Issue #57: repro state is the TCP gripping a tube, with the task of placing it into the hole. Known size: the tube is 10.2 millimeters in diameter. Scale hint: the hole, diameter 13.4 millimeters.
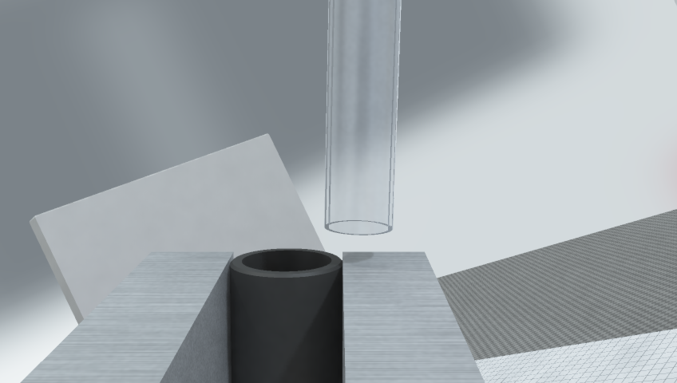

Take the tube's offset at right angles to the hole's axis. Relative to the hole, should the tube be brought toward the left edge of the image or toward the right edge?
It should be brought toward the left edge.
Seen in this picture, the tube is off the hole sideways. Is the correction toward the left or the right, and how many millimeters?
Toward the left, 11 mm
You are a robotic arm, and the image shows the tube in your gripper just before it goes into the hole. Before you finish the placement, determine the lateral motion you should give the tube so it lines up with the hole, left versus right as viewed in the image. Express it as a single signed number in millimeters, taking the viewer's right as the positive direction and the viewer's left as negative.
-11 mm
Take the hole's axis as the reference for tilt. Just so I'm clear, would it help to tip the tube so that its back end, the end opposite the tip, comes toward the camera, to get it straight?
No
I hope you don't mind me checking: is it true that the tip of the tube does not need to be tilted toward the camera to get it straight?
No
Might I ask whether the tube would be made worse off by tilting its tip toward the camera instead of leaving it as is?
No
